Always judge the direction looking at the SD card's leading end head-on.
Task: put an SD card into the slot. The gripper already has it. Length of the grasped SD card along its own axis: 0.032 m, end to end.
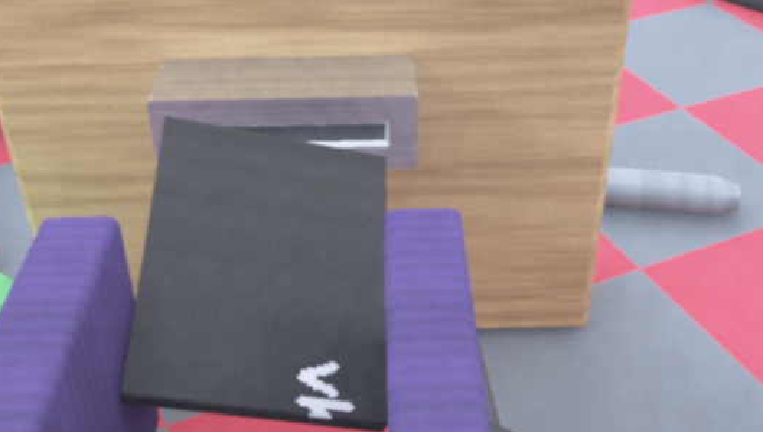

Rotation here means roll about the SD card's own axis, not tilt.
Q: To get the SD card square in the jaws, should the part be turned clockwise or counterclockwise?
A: clockwise
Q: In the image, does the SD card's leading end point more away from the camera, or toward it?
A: away
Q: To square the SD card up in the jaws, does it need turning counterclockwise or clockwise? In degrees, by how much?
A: clockwise, 18°
